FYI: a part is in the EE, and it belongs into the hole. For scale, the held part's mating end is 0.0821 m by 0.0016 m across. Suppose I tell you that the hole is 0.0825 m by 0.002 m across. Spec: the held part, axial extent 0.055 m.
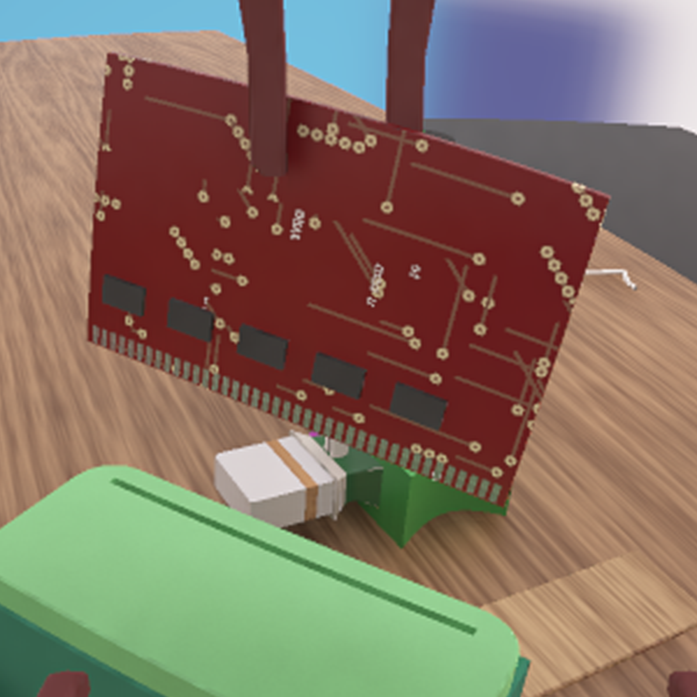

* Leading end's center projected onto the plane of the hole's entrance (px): (276, 551)
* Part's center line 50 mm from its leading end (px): (332, 139)
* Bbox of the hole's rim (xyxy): [114, 479, 470, 632]
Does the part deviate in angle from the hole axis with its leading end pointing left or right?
Left
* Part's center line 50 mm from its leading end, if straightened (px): (296, 130)
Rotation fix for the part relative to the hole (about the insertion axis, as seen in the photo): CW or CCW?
CW
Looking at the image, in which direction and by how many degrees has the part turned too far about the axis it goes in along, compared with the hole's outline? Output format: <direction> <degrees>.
counterclockwise 6
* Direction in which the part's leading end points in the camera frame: [-0.20, 0.79, 0.58]
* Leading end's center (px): (281, 416)
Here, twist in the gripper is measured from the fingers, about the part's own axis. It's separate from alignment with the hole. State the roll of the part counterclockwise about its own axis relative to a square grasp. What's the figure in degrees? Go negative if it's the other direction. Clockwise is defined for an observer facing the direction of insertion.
-23
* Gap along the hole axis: 29.7 mm
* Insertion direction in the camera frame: [-0.09, 0.83, 0.55]
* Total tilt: 7 degrees
